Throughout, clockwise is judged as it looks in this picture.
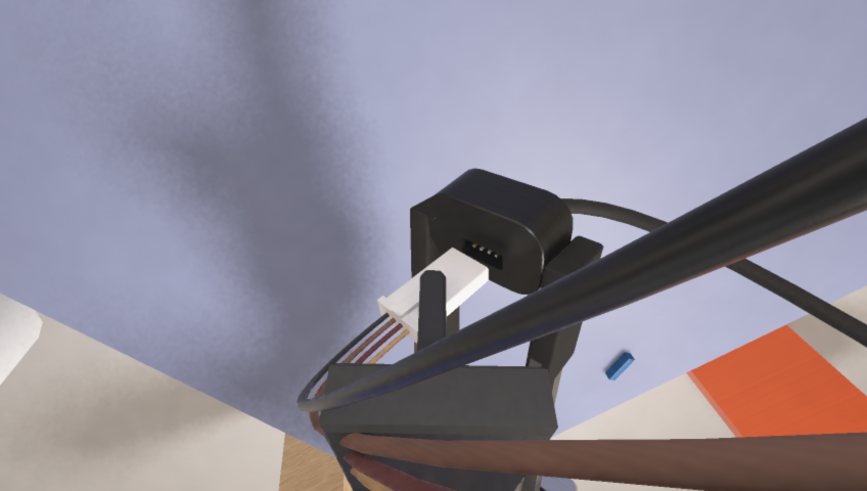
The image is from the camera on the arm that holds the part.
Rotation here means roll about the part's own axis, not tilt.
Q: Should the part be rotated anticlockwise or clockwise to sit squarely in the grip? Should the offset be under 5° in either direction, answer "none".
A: Clockwise

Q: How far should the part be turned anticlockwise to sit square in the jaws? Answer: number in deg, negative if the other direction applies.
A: -10
